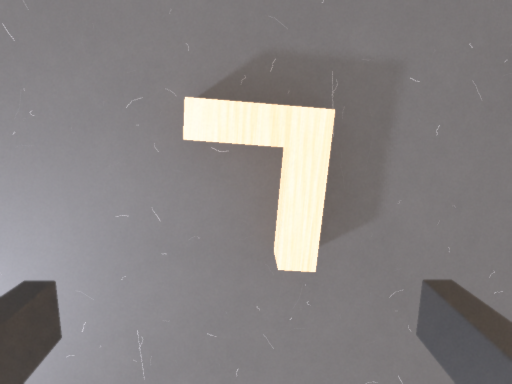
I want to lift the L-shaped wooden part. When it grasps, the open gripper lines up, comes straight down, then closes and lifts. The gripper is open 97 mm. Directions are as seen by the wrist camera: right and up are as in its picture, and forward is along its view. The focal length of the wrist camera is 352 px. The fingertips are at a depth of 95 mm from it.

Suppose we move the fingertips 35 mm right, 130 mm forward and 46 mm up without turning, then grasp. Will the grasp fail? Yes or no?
No
